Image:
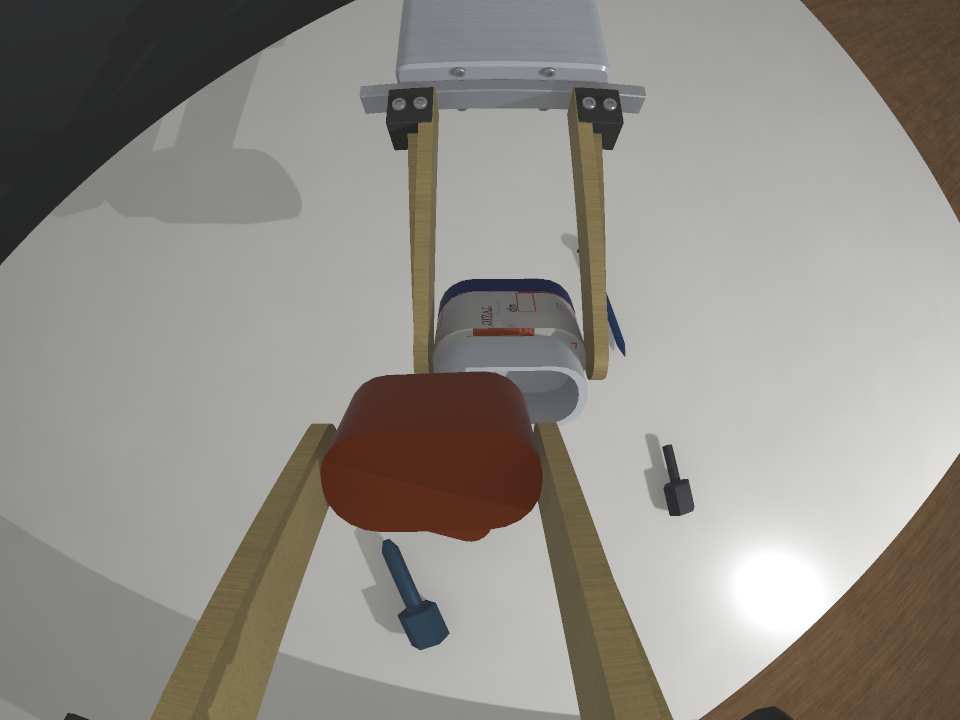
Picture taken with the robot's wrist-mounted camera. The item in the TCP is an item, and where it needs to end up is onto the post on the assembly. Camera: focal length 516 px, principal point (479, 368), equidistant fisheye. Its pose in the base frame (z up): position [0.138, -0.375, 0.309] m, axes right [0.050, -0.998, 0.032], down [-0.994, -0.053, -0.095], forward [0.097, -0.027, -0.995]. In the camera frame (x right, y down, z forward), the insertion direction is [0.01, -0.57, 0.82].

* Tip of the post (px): (512, 398)
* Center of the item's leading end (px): (437, 416)
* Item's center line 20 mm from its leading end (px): (433, 452)
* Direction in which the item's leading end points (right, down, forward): [-0.02, -0.36, 0.93]
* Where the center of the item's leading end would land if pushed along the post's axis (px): (440, 386)
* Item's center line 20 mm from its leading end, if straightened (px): (432, 467)

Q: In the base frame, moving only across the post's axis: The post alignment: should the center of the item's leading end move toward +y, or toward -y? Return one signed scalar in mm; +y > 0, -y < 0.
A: -22

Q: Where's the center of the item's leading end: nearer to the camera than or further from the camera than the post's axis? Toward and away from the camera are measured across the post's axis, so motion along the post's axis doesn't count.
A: Nearer

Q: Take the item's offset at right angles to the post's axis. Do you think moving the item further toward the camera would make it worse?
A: Yes

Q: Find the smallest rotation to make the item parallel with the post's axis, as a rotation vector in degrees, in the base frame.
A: [-1, -14, -1]

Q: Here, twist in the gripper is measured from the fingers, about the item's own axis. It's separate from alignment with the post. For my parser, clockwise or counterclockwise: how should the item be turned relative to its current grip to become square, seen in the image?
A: clockwise

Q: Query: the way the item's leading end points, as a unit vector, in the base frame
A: [0.44, 0.02, -0.90]

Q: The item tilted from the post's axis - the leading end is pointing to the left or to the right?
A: Left

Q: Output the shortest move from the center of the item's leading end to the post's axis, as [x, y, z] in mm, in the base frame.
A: [-2.4, -22.3, -2.1]

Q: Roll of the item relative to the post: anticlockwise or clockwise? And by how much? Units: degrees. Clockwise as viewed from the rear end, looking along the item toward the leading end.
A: Anticlockwise, 0.8°

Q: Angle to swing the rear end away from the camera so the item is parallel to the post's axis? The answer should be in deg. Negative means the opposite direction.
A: 14.1

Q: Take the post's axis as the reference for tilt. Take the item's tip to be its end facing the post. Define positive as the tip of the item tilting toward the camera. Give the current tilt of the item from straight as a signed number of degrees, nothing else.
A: -14.1
